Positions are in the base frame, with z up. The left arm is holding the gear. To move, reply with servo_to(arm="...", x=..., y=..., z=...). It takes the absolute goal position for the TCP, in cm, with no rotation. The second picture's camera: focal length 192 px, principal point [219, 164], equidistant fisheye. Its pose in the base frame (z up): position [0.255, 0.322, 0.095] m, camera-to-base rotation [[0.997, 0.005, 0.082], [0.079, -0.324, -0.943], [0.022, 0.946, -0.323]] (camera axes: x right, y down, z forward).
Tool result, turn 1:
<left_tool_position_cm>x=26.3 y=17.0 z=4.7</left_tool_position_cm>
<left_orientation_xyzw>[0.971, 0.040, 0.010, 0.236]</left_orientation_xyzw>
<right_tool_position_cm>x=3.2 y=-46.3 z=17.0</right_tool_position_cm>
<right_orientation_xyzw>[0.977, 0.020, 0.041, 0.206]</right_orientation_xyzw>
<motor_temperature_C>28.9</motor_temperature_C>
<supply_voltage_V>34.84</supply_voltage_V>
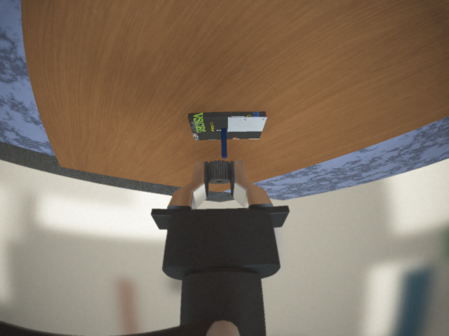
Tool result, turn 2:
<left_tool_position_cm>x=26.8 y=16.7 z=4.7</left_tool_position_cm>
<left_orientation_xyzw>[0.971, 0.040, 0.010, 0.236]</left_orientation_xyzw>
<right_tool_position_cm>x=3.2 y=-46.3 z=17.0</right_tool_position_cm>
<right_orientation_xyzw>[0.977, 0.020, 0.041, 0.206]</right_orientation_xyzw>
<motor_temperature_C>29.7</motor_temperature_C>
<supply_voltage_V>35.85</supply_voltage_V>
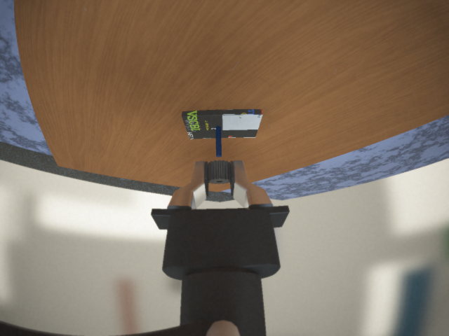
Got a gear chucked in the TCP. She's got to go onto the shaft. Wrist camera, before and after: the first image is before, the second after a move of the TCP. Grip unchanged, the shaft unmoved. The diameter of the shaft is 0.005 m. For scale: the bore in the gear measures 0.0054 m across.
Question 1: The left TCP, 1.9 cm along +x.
servo_to(arm="left", x=28.7, y=16.7, z=4.7)
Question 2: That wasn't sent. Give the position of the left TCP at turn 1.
x=26.3 y=17.0 z=4.7
